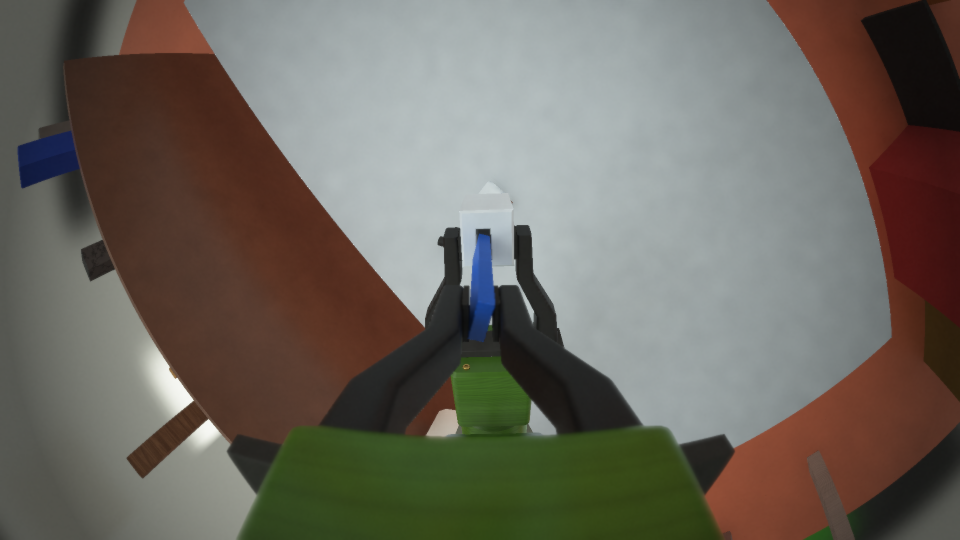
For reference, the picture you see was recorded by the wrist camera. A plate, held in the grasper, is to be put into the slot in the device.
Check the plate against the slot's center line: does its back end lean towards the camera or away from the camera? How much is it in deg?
Towards, 0.1°

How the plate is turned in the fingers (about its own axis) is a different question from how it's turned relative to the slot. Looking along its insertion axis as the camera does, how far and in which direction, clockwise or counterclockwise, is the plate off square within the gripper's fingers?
It's 14.0° clockwise off square in the fingers.

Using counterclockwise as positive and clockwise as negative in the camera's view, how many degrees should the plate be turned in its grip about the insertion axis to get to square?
+14.0°

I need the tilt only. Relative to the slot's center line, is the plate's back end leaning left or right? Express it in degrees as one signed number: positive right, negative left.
1.2

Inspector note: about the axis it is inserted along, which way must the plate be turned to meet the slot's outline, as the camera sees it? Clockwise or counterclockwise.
counterclockwise

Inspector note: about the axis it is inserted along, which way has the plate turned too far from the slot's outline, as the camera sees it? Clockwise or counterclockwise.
clockwise

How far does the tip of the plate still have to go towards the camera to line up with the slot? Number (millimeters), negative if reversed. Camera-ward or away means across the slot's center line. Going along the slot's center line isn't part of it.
2

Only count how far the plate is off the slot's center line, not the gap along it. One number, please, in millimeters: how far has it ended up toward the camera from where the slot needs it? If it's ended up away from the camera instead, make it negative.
-2 mm

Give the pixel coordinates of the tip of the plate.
[481, 247]

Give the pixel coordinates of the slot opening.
[483, 244]

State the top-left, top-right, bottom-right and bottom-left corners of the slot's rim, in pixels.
[475, 229], [490, 228], [491, 259], [477, 259]

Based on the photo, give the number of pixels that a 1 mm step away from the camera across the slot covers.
1.7

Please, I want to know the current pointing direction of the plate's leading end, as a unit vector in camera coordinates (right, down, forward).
[0.00, -0.38, 0.93]

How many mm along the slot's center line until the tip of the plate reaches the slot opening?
1 mm

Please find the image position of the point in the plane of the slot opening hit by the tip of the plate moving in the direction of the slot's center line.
[481, 247]

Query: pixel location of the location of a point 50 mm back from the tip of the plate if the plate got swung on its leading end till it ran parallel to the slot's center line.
[478, 285]
